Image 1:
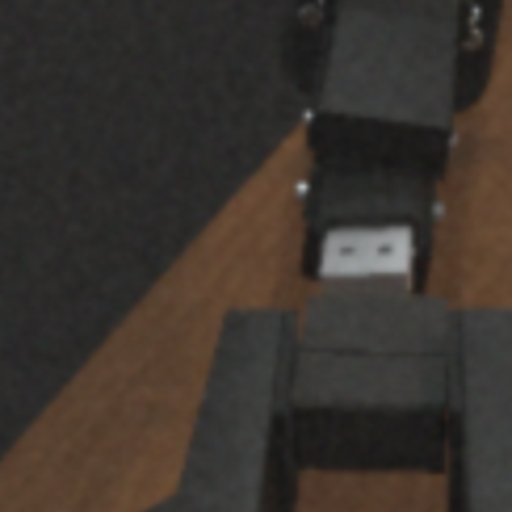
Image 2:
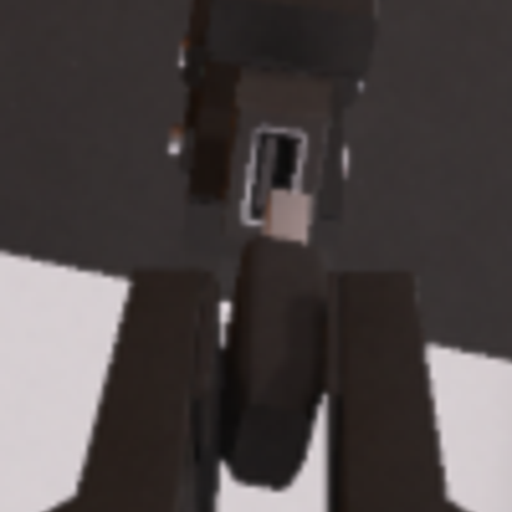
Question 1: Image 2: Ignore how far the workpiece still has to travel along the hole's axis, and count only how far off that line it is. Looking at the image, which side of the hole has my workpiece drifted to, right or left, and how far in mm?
Right, 1.1 mm
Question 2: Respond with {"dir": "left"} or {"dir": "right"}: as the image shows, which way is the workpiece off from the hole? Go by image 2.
{"dir": "right"}
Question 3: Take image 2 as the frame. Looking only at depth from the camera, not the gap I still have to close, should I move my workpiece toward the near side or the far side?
Toward the near side.
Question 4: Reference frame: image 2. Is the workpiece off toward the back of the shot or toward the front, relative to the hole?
Toward the back
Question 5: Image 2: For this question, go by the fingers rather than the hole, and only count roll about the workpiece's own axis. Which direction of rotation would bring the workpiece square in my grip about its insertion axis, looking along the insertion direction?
Counterclockwise
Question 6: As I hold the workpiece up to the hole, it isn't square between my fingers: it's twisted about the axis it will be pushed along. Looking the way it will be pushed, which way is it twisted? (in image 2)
Clockwise
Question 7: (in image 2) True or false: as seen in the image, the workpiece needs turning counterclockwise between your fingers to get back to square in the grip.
True
